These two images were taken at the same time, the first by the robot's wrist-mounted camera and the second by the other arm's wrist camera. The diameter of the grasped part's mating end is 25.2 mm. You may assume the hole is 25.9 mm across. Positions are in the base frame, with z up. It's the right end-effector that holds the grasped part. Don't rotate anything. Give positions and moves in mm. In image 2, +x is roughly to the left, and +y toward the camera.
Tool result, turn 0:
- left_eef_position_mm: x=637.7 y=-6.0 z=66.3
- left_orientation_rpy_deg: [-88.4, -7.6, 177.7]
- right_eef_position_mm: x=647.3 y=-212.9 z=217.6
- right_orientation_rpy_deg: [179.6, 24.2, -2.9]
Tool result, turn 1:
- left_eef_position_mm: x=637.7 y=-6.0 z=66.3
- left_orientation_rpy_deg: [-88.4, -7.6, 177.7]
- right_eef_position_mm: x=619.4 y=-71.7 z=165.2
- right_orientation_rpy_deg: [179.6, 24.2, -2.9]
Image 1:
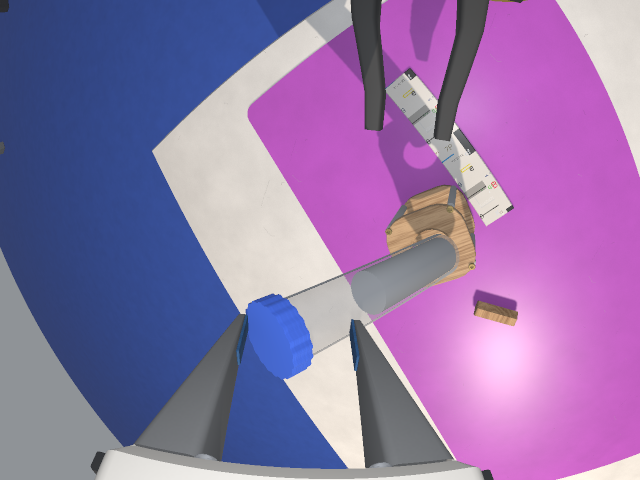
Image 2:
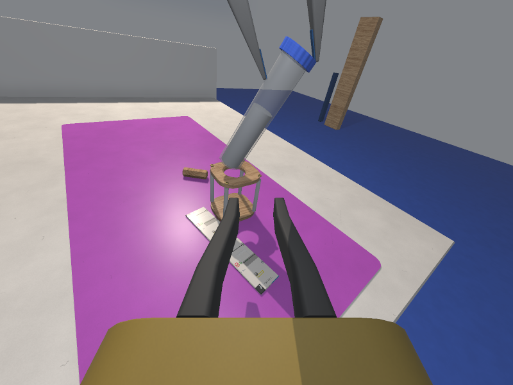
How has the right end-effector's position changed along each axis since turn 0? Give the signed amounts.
x=-27.9 y=141.2 z=-52.4
